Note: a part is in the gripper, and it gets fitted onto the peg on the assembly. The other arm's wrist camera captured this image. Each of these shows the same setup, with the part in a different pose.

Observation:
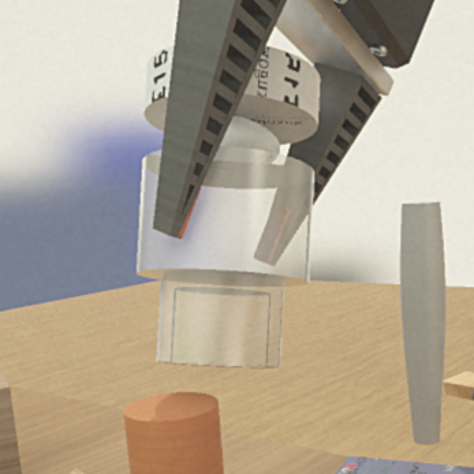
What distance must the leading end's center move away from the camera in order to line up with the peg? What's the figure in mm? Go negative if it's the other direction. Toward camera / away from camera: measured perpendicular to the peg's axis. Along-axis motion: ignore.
-10.2
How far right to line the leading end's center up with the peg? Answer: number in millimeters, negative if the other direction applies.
-14.2
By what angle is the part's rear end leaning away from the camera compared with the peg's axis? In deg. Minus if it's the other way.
12.2
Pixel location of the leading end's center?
(218,364)

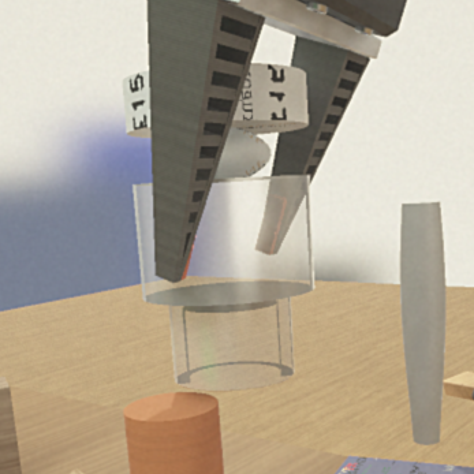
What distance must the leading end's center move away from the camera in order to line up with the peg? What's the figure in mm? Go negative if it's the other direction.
-15.2
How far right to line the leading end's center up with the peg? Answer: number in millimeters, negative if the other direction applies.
-18.7
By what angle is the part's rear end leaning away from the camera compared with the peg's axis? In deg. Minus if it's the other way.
0.8
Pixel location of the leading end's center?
(235,375)

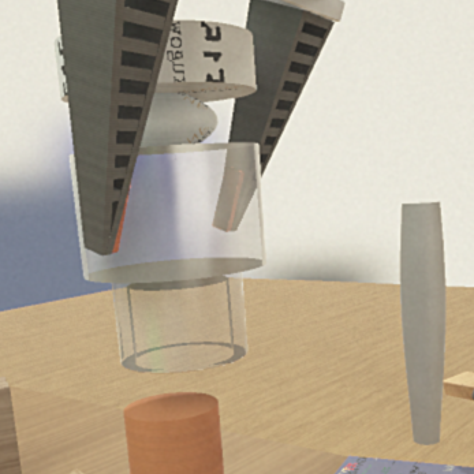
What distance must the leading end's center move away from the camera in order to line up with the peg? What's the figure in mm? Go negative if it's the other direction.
-7.4
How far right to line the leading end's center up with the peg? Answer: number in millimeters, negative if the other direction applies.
-5.0
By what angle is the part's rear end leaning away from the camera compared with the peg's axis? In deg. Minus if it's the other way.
-0.5
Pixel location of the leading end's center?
(185,356)

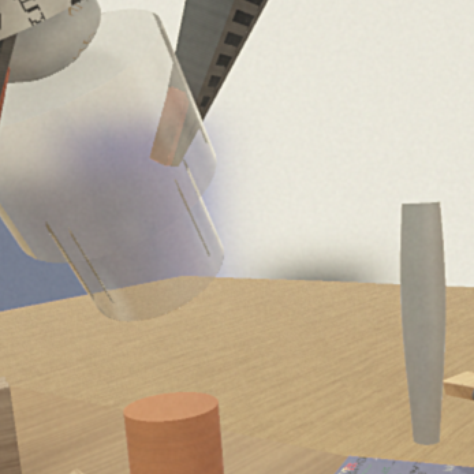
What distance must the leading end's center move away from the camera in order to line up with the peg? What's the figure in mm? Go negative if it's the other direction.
6.2
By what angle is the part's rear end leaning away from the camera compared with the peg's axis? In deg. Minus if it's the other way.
-28.8
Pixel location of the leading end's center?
(158,272)

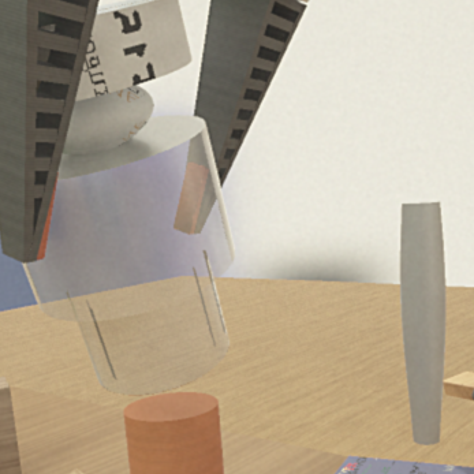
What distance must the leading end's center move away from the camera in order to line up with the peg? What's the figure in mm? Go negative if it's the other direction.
4.4
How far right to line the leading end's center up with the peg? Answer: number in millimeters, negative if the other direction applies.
0.8
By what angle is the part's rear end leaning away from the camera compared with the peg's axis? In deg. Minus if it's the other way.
-15.4
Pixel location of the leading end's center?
(163,356)
